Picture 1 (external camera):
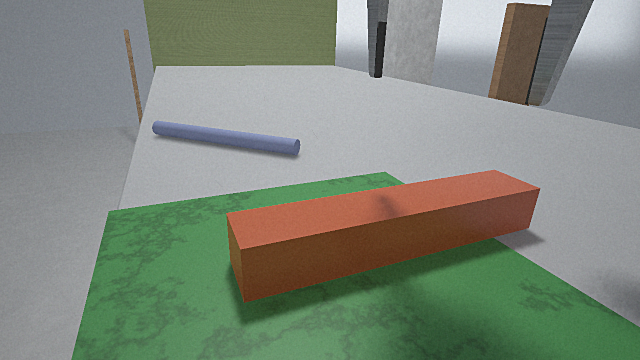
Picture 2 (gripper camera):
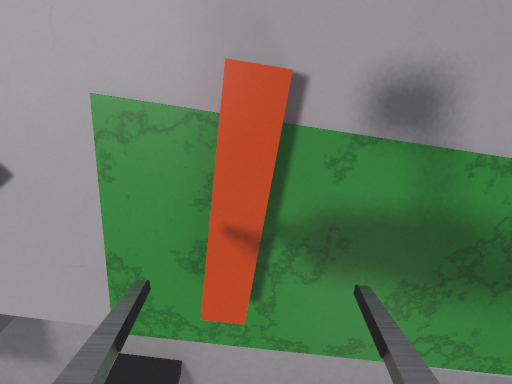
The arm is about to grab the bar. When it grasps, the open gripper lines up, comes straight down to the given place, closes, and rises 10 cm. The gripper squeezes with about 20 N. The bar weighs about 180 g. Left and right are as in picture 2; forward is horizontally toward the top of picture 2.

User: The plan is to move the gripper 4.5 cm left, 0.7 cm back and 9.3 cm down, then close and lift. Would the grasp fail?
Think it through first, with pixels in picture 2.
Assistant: Open fingertips: [136, 204] and [255, 207]
Their height above the table: 0.2 cm
Way in: a finger hits the bar at [256, 222].
Answer: Yes.

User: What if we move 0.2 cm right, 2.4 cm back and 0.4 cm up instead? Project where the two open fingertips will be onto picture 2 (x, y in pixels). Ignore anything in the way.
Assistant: [159, 328] and [352, 333]

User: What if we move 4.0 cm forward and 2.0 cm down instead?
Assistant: [151, 185] and [353, 189]

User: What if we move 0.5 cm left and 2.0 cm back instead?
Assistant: [145, 316] and [336, 320]
